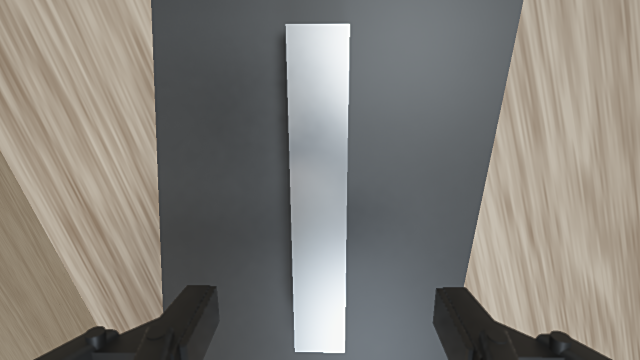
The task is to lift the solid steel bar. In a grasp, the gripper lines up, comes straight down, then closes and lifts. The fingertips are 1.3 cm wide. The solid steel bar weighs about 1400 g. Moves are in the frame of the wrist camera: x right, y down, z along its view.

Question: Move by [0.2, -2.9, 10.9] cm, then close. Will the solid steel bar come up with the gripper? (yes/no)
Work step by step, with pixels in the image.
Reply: Open fingertips: [269, 197] and [382, 197]
Their height above the table: 1.4 cm
Way in: clear.
The fingers overlap it by 1.5 cm from their tips.
Width at the pads: 3.1 cm
Once gripped, the pads press on it head-on.
Weight: about 1400 g
Center of mass: [319, 200], 0.2 cm horizontally from the middle of where it's gripped
The pads can hold that.
Answer: yes

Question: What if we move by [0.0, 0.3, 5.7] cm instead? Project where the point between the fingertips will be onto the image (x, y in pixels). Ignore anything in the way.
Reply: [323, 270]

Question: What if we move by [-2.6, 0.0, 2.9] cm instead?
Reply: [258, 280]
